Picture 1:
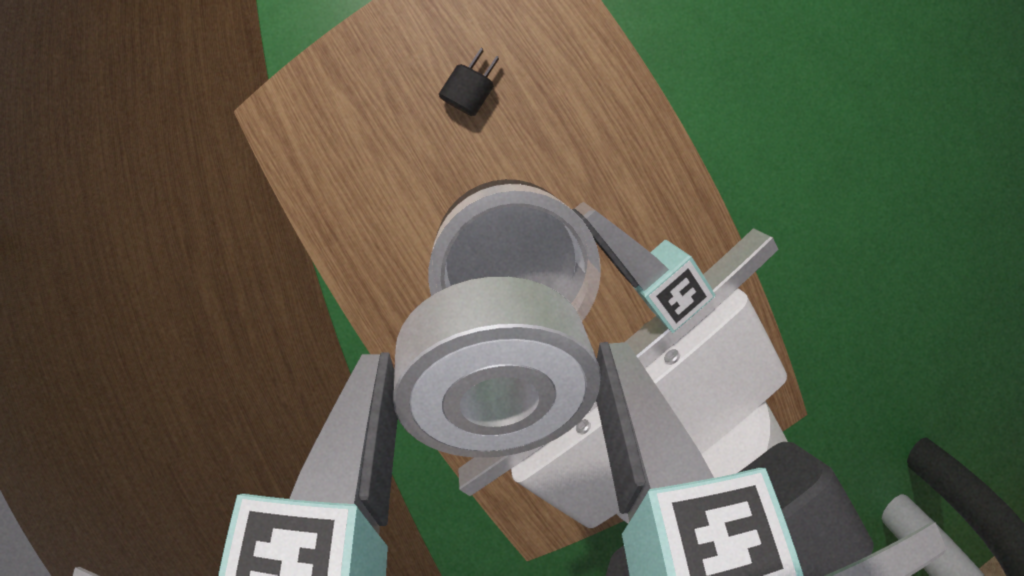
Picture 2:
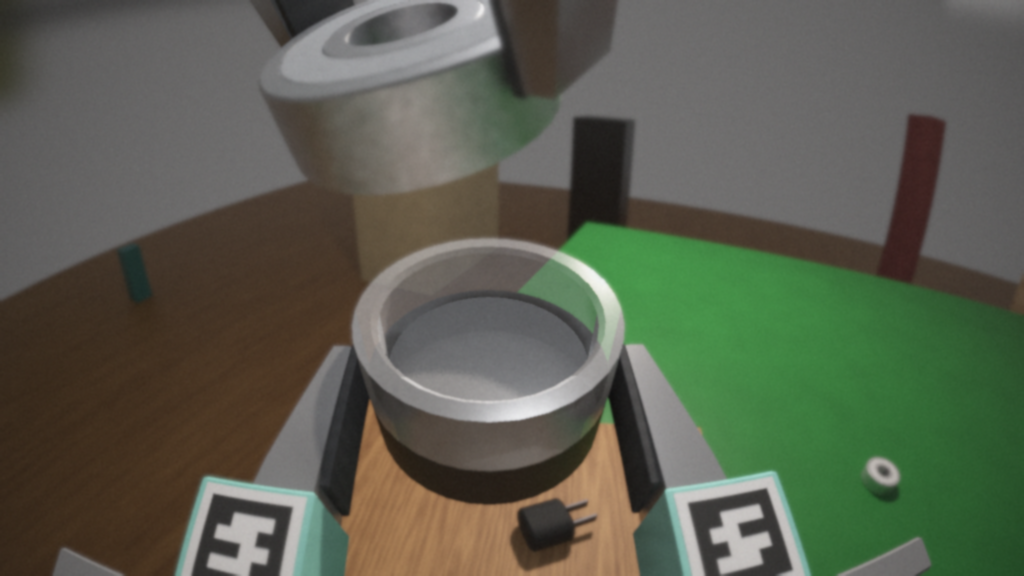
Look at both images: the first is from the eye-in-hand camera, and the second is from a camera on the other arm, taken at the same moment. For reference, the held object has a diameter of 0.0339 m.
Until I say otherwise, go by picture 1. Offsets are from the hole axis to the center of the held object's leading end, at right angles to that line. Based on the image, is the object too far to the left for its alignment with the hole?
Yes
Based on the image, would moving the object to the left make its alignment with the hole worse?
Yes
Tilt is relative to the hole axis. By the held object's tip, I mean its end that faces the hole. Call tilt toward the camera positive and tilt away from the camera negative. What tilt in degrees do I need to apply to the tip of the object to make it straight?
-18°
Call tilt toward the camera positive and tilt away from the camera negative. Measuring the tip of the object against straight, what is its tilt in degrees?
+18°
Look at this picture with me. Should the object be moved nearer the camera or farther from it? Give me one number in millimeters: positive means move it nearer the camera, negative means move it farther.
+2.0 mm
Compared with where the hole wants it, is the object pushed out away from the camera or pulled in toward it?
Pushed out
